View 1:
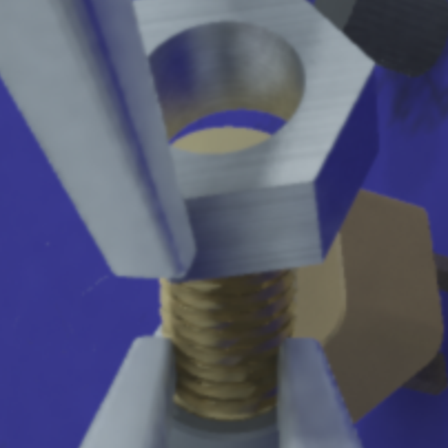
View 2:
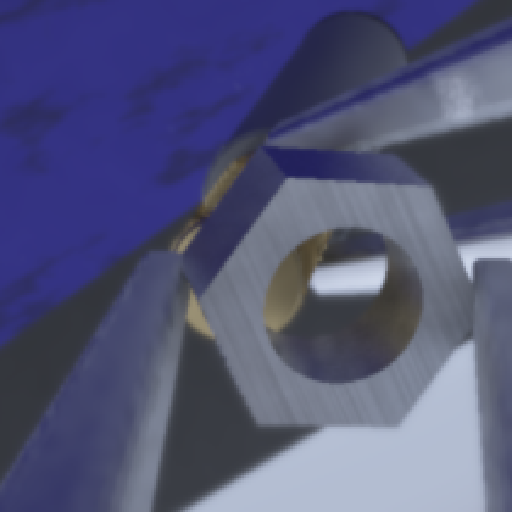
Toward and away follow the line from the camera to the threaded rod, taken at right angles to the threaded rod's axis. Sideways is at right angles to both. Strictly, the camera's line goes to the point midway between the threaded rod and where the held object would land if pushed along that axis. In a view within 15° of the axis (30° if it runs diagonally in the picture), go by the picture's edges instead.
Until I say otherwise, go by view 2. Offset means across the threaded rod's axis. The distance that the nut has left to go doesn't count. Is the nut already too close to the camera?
Yes

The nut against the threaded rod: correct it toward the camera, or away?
away

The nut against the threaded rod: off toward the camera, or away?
toward the camera

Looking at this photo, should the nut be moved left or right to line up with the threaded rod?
It should be moved left.

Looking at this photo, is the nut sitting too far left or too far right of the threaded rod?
It's sitting too far right.

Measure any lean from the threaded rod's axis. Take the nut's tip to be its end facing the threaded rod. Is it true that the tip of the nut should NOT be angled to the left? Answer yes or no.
yes
